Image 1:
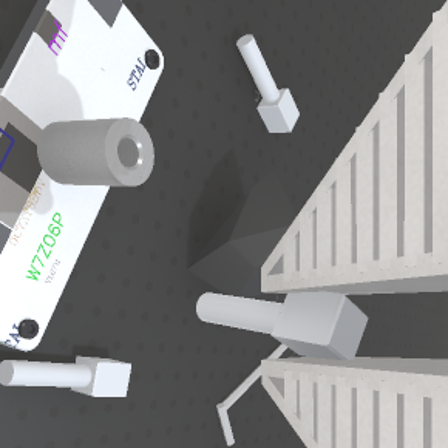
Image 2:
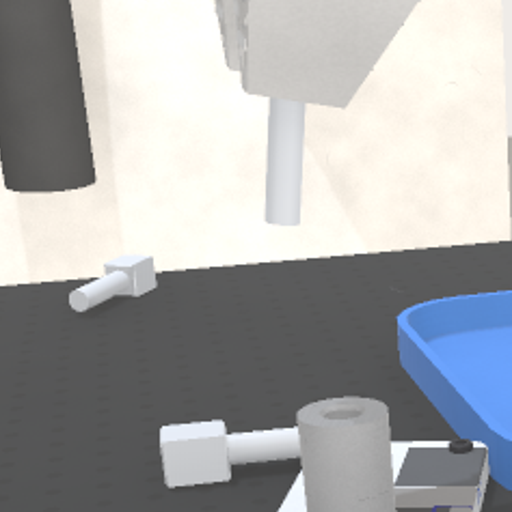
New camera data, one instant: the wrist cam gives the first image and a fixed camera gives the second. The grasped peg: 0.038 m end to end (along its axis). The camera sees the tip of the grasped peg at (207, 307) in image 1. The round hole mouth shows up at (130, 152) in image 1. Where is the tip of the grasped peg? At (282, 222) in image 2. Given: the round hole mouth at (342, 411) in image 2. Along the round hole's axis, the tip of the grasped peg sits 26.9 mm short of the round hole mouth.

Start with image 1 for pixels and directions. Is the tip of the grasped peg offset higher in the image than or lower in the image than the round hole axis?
Lower
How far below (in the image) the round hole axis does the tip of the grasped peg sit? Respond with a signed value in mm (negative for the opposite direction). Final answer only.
34.0
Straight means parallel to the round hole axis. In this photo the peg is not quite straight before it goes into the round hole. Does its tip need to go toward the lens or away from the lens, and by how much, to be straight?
Toward the lens, 8°
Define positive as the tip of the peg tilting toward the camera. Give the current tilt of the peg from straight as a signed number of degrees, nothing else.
-8
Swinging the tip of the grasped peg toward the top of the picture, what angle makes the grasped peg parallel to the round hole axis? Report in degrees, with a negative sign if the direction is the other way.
1
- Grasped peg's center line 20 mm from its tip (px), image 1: (274, 318)
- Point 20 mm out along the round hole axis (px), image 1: (194, 151)
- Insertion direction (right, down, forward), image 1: [-0.85, -0.15, 0.50]
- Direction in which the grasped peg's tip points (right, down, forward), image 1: [-0.77, -0.15, 0.62]
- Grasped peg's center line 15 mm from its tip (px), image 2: (285, 140)
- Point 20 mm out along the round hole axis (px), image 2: (332, 299)
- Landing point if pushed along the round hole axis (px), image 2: (296, 360)
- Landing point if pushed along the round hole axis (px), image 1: (122, 294)
